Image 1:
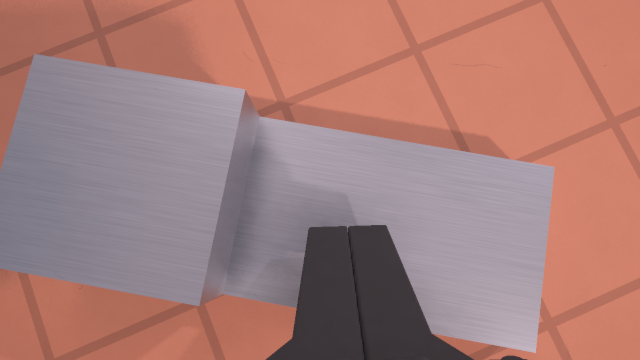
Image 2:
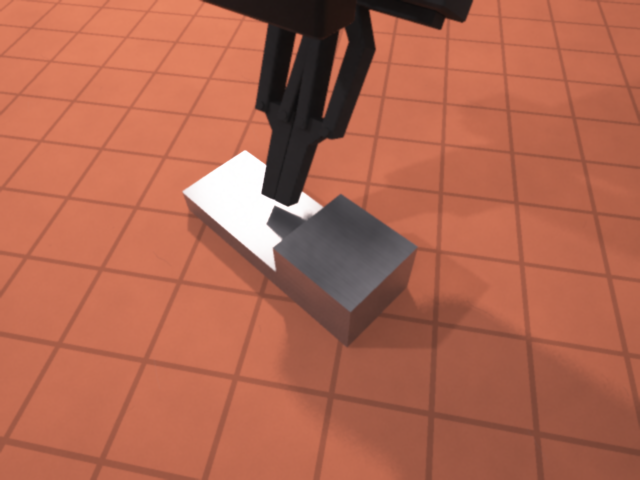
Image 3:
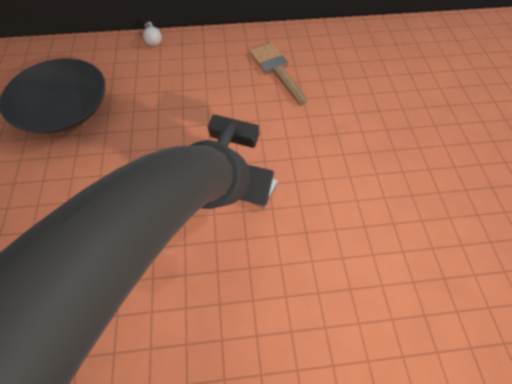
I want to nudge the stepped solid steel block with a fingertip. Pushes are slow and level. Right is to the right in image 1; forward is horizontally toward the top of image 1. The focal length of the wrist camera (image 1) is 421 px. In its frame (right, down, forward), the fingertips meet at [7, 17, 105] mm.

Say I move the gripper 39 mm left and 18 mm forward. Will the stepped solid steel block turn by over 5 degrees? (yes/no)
no

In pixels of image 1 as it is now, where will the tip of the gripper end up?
[194, 177]

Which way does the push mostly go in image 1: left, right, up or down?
left
